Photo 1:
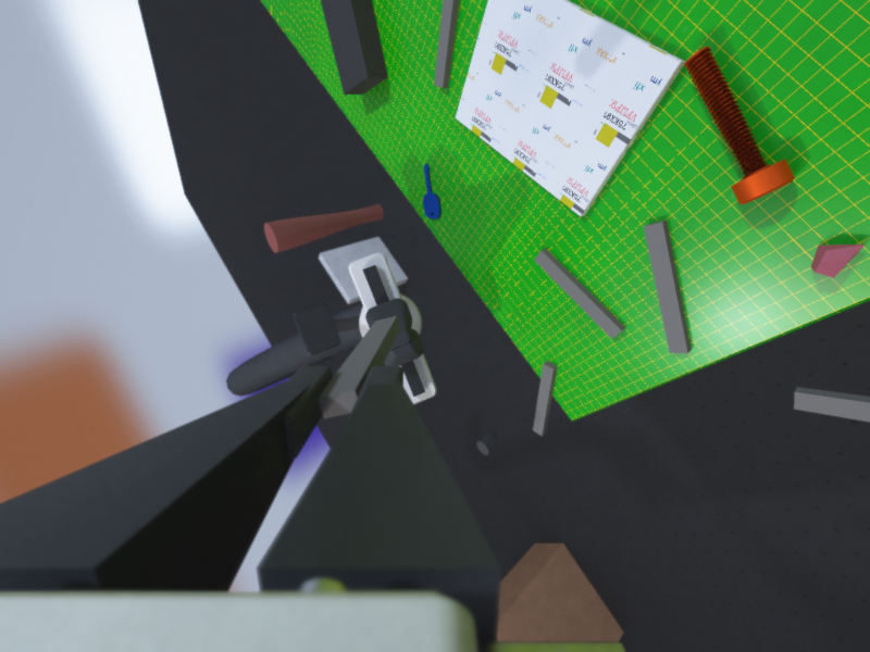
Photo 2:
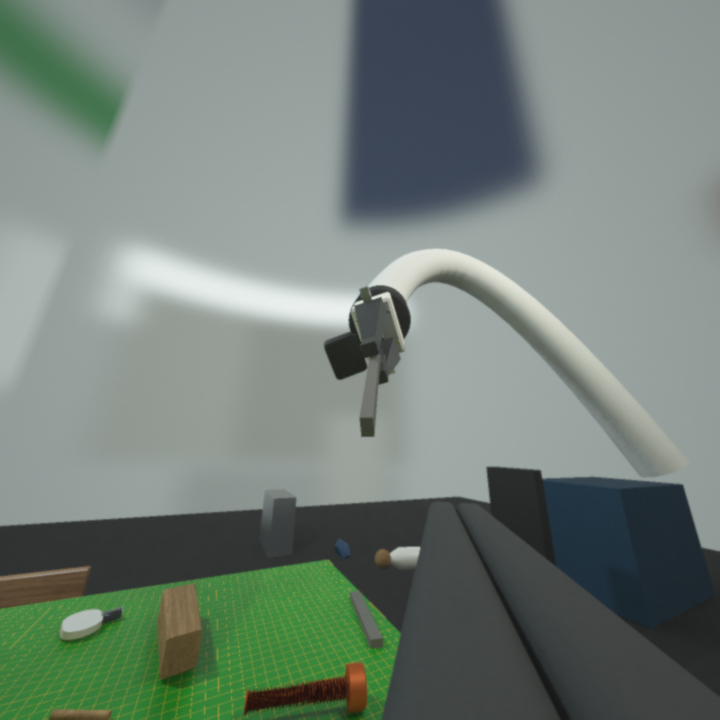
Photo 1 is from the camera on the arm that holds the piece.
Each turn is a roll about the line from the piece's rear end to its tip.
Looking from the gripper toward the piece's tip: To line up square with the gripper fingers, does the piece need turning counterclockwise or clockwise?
clockwise

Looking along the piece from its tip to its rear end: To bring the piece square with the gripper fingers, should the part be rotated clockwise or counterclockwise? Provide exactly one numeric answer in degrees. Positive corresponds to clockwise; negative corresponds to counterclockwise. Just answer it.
-14

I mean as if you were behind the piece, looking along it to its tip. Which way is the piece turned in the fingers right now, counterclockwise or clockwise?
counterclockwise
